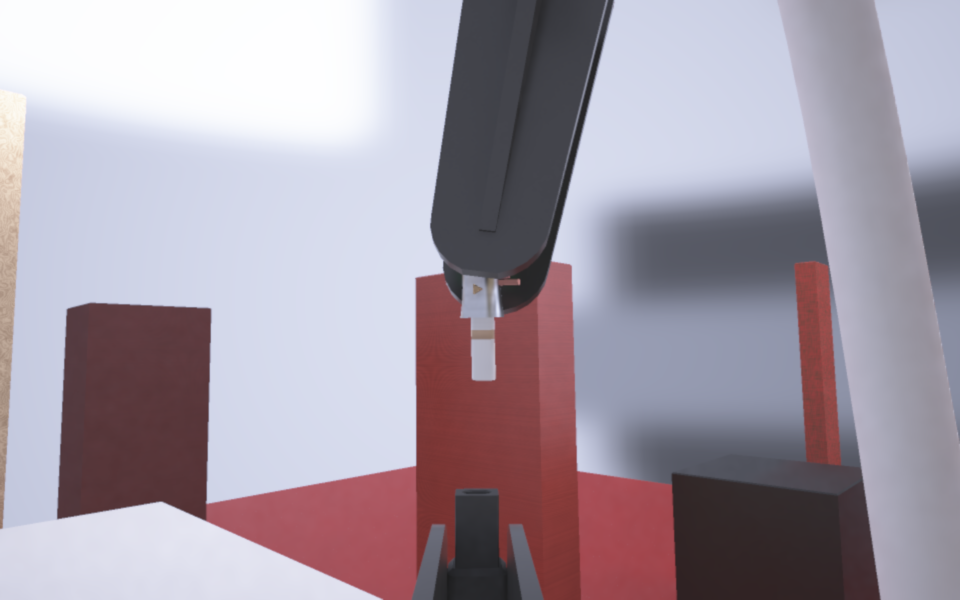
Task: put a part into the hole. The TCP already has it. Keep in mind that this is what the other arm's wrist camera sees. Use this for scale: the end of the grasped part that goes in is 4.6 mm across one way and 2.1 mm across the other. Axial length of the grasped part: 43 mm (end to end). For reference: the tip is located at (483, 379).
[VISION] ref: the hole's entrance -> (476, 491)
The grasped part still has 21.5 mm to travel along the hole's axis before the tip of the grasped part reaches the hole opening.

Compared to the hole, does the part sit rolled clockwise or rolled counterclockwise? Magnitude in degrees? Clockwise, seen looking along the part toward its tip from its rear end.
15° clockwise

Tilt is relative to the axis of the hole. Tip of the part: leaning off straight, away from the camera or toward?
Away

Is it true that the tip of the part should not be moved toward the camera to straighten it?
No

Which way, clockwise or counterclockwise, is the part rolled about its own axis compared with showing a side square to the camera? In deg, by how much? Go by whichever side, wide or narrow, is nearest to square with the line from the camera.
14° clockwise

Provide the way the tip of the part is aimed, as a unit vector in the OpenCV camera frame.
[0.02, 1.00, -0.02]

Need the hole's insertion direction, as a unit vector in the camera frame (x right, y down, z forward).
[0.01, 1.00, -0.09]

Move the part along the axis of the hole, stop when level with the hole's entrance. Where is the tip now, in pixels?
(484, 492)
